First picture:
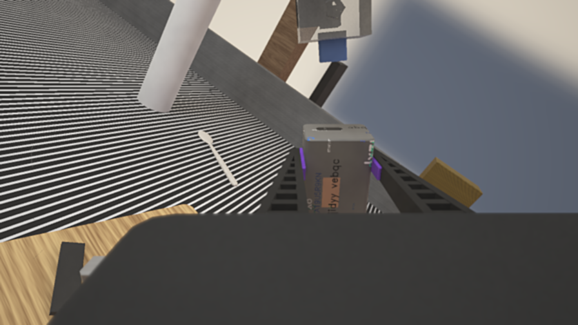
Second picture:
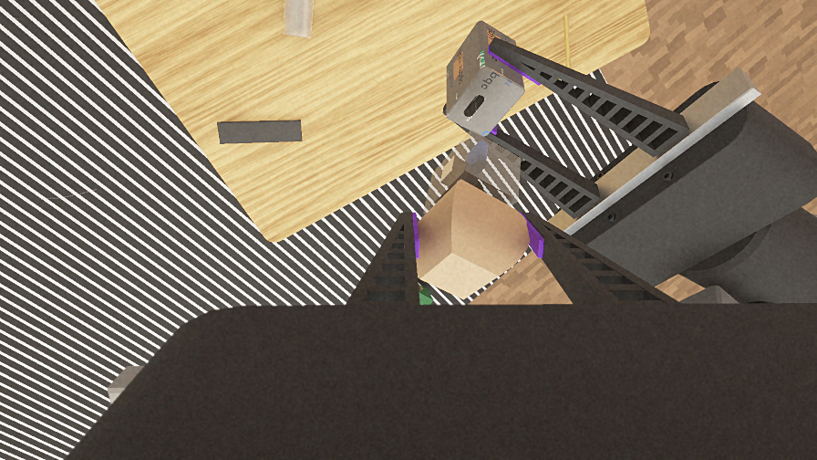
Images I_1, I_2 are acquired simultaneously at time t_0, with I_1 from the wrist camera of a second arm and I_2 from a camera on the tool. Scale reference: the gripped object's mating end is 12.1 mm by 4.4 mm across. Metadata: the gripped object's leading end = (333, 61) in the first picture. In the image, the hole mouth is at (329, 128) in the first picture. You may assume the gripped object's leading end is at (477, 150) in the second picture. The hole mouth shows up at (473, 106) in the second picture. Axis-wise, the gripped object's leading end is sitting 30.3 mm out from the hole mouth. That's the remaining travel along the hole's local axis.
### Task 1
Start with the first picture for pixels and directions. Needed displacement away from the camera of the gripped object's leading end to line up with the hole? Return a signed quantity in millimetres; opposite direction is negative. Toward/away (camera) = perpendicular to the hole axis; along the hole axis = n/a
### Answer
0.0
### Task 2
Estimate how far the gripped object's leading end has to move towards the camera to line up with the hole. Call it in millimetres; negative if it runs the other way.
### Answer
0.0
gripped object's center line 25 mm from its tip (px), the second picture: (470, 195)
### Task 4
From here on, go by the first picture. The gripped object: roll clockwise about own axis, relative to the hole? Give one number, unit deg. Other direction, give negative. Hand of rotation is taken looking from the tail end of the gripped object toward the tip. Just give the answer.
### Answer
0
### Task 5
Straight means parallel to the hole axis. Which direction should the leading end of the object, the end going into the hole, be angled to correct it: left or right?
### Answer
left
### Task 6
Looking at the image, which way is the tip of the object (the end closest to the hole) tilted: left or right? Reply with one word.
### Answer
right
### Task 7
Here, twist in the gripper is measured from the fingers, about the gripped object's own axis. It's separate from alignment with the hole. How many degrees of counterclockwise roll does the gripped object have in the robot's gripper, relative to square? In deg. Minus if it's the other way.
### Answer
-28
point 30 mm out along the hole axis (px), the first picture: (332, 62)
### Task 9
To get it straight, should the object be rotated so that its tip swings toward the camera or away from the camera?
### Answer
Away from the camera
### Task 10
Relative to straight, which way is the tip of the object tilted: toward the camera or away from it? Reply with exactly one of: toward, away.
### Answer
toward
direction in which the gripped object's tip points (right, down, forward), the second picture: [0.19, -0.76, 0.62]
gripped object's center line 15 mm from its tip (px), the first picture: (331, 24)
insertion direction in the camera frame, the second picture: [0.05, -0.76, 0.65]
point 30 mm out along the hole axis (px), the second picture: (476, 150)
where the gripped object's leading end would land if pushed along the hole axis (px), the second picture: (474, 105)
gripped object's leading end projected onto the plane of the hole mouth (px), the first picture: (329, 128)
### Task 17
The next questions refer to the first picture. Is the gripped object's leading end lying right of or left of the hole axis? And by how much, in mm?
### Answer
0.1 mm right
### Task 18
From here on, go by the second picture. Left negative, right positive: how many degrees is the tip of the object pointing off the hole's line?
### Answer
8°
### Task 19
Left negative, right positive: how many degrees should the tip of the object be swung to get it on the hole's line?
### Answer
-8°
